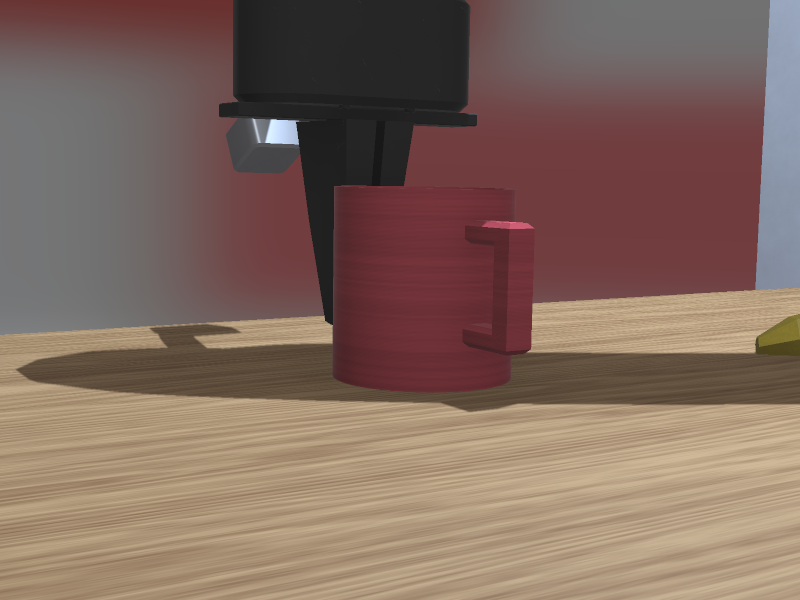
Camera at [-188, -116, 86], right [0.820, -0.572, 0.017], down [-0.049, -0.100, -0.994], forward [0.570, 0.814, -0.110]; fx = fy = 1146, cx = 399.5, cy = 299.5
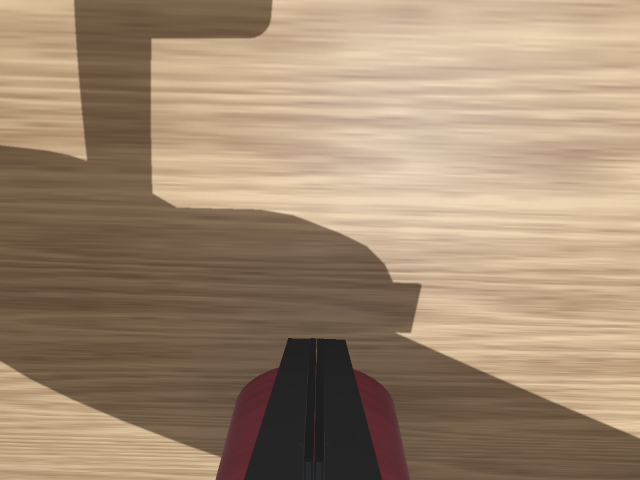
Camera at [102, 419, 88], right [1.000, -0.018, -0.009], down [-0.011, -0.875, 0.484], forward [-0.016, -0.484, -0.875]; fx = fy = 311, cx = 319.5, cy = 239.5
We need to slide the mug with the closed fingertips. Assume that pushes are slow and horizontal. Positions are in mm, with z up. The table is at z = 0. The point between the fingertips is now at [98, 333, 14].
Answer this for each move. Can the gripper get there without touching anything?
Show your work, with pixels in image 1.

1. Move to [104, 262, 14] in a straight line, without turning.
Path of the gripper's tip: [351, 325] to [454, 344]
Height above the table: 14 mm to 14 mm
After 3 mm, a finger hits the mug at [374, 185].
Answer: No
